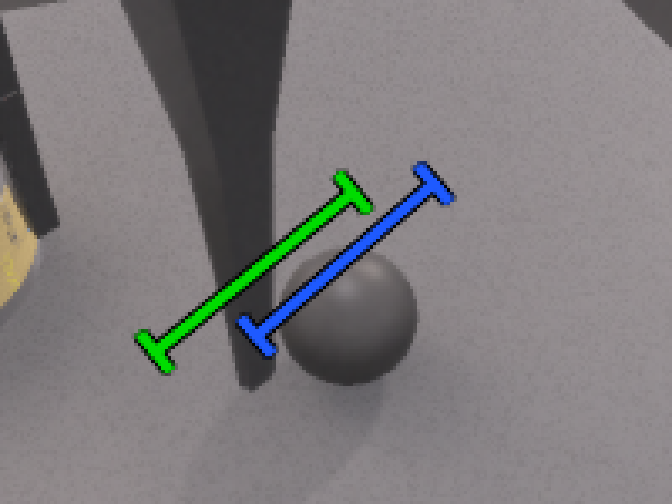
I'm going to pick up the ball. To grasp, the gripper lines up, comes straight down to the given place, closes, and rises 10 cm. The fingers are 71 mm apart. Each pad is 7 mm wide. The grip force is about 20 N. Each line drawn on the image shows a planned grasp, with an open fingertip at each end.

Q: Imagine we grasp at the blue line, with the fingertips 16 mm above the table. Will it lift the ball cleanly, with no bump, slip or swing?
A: No.
